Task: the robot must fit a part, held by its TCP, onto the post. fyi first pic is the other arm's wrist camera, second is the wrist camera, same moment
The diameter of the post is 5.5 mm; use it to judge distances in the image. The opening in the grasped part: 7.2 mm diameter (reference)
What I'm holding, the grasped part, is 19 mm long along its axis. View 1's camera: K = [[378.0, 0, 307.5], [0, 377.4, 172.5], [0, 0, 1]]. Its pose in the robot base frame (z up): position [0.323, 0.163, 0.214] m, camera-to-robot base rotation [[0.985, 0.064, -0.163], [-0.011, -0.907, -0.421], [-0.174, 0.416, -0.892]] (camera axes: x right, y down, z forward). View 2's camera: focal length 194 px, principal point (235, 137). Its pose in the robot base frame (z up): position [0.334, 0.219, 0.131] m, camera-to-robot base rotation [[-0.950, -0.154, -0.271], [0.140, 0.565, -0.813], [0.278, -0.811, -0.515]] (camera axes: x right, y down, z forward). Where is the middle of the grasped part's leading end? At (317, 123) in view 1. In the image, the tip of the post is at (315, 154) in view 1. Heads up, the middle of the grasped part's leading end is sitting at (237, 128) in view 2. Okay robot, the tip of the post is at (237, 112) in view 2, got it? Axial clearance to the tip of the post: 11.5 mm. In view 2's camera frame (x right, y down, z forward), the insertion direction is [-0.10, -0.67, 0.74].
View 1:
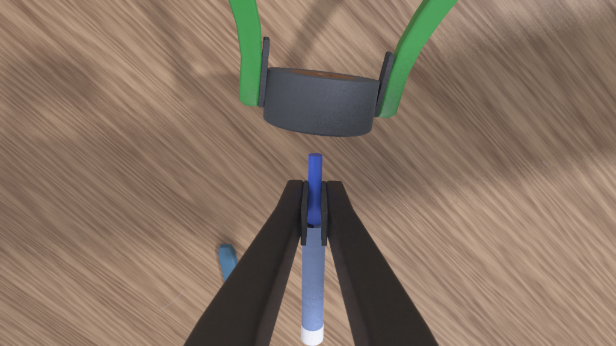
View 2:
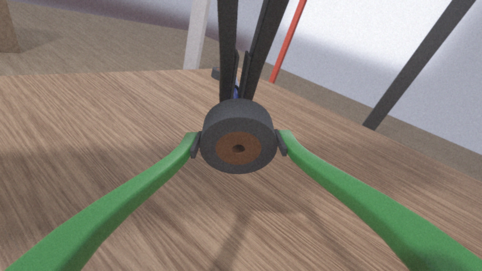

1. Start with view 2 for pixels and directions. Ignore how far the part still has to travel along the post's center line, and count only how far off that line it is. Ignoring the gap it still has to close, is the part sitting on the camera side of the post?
No
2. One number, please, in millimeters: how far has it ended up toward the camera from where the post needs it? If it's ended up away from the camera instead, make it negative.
-3.6 mm
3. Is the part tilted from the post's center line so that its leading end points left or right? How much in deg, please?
5° right
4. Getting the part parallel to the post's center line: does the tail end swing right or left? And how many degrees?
5° right
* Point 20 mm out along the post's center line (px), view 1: (316, 103)
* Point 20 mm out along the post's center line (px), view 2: (241, 132)
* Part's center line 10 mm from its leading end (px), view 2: (238, 138)
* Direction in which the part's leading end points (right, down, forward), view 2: [-0.01, -0.65, 0.76]
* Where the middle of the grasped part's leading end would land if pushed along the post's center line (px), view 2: (236, 117)
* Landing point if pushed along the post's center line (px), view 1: (316, 152)
